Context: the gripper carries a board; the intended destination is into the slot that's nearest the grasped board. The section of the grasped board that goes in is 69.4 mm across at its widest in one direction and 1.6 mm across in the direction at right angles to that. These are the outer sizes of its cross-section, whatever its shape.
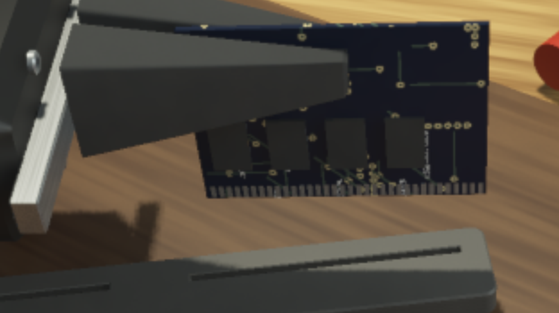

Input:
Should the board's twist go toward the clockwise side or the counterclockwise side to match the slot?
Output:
counterclockwise
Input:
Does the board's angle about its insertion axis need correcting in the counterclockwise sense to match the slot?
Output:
Yes.
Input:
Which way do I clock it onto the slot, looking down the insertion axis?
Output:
Counterclockwise
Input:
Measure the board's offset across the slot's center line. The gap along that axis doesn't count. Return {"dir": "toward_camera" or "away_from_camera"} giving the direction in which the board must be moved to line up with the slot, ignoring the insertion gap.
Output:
{"dir": "toward_camera"}
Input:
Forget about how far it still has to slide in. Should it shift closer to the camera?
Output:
Yes
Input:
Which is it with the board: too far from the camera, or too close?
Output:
Too far from the camera, 4.2 mm.
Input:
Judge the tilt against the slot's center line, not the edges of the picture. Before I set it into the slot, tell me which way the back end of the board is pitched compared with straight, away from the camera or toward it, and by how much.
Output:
Away from the camera by 2°
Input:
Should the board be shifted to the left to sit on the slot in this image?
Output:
Yes
